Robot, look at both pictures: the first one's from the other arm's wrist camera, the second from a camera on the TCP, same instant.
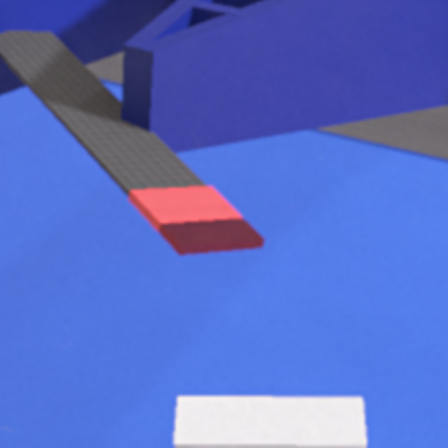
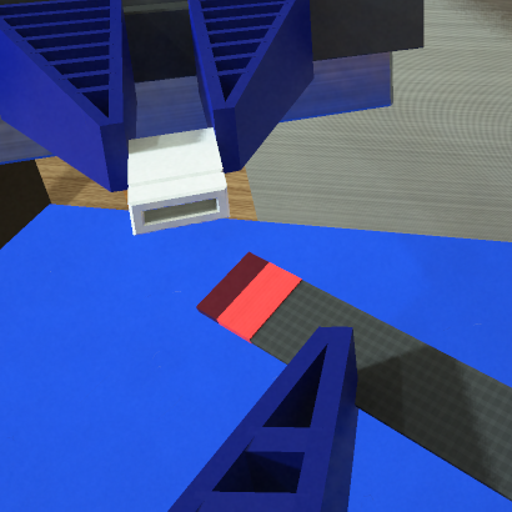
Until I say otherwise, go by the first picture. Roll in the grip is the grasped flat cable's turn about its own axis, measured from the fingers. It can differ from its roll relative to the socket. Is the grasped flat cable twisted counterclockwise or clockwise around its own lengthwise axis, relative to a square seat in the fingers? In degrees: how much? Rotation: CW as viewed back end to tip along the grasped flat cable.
Counterclockwise, 19°
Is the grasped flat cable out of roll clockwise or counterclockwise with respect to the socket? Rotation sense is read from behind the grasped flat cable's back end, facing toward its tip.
Counterclockwise
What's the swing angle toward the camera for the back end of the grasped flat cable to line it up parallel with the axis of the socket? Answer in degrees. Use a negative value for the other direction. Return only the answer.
2
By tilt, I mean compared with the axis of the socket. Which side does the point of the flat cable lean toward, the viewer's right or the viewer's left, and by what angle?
The viewer's right, 33°
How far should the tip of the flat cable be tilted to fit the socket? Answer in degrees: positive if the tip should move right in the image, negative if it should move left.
-33°
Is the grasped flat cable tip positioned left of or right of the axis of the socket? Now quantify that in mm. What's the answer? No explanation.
Left, 4.3 mm
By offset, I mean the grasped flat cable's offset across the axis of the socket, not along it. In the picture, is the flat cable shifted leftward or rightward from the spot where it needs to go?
It's shifted leftward.
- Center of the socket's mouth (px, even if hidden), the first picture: (270, 419)
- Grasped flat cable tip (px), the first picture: (223, 247)
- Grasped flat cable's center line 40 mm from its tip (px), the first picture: (44, 63)
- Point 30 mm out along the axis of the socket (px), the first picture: (269, 188)
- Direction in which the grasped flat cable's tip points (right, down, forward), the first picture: [0.53, 0.43, -0.73]
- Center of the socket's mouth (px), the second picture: (180, 211)
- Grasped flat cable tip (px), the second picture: (224, 280)
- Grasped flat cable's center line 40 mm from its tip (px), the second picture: (482, 424)
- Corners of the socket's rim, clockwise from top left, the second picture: (143, 212), (216, 199), (217, 210), (144, 224)
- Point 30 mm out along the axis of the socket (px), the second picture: (195, 339)
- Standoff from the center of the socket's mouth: 20.5 mm
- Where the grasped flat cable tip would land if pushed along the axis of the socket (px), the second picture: (210, 203)
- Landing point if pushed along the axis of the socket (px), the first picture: (215, 415)
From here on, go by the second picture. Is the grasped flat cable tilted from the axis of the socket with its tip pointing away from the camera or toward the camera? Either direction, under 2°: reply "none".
none
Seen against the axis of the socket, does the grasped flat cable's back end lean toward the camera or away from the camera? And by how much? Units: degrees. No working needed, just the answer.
Away, 1°
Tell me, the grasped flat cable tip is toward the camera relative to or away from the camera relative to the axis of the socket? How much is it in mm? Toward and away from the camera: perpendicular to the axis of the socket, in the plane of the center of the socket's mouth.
Toward, 0.3 mm
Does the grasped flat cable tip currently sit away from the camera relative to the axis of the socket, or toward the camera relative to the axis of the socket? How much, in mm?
Toward, 0.3 mm
